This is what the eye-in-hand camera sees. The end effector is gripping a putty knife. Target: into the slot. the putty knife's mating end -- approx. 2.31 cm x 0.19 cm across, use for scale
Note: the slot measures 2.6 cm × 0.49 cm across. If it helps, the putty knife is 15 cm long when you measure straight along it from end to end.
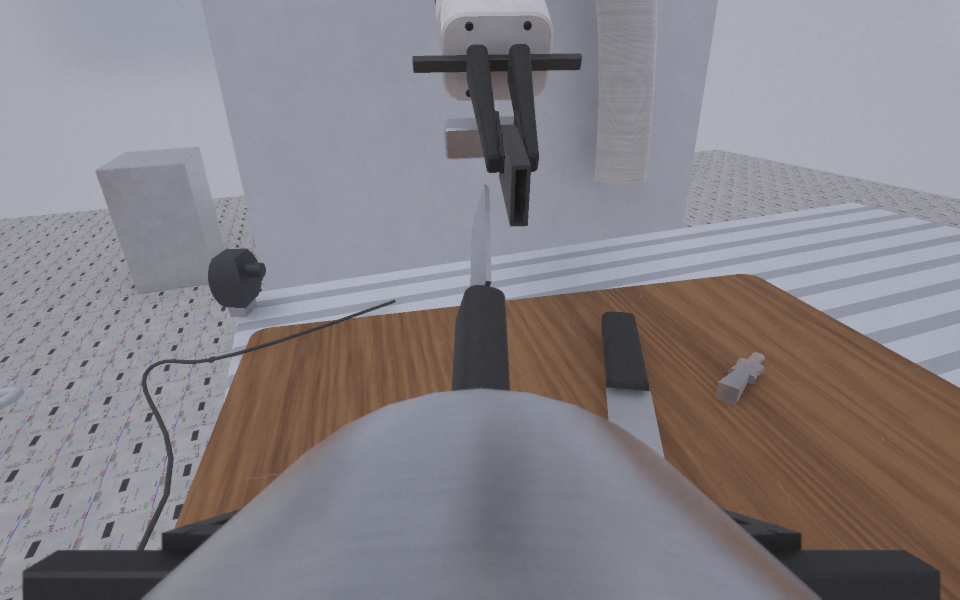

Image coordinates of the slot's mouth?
(520, 197)

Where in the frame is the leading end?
(480, 201)

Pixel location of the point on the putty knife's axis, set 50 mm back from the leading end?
(479, 271)

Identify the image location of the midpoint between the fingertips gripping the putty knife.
(481, 458)

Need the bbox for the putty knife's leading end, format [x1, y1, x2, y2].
[474, 184, 486, 217]

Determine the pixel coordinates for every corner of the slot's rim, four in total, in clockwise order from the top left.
(515, 169), (526, 169), (524, 222), (513, 223)

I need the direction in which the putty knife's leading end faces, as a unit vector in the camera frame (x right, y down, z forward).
[0.00, -0.66, 0.75]

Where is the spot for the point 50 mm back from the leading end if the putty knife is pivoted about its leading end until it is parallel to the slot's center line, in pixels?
(488, 261)

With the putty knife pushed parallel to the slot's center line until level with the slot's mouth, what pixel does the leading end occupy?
(479, 197)

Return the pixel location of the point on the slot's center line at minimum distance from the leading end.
(521, 200)

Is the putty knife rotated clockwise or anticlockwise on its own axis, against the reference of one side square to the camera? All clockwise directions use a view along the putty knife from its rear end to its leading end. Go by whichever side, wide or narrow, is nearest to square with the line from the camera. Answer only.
clockwise

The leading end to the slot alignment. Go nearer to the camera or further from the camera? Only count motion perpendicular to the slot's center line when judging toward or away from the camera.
further

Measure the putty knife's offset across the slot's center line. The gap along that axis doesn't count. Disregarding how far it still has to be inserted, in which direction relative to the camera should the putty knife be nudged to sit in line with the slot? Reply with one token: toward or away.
away

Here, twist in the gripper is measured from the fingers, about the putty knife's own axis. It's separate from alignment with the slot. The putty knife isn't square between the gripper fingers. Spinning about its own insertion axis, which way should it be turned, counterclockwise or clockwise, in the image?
counterclockwise

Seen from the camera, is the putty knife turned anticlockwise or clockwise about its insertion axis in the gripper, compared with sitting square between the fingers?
Clockwise

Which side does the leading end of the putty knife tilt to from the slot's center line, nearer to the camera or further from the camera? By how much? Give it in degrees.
nearer, 4.5°

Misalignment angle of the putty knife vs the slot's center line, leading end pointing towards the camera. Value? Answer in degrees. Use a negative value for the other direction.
4.5

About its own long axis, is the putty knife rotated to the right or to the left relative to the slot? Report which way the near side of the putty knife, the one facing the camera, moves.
right

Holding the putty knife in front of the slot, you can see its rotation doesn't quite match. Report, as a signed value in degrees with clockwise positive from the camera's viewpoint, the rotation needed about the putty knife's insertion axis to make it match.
-14.9 degrees

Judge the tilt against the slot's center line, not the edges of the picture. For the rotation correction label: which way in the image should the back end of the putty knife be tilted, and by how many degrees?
Right, 4.5°
